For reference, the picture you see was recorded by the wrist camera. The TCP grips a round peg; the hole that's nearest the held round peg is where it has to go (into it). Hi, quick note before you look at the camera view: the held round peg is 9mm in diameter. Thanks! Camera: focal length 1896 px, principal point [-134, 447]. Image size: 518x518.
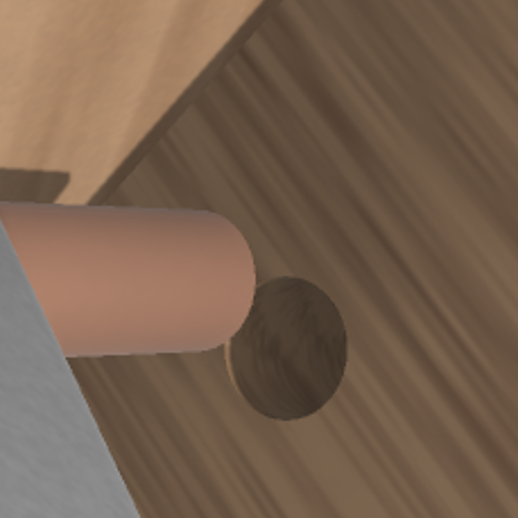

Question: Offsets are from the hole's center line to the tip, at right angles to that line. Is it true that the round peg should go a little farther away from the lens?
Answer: No
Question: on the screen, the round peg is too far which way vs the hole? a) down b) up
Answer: b
